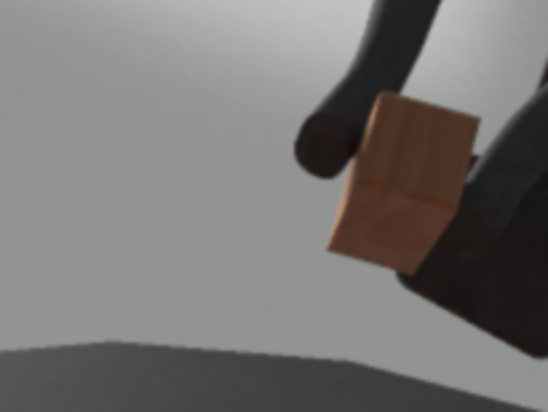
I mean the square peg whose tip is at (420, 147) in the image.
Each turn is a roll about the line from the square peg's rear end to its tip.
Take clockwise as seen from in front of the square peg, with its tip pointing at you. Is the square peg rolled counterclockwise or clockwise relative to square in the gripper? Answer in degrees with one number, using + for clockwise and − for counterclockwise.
-14

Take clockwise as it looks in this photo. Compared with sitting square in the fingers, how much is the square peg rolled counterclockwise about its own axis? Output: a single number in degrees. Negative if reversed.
14

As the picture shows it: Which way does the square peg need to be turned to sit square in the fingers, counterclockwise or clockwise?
clockwise

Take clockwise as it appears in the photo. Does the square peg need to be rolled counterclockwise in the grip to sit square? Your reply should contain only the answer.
no
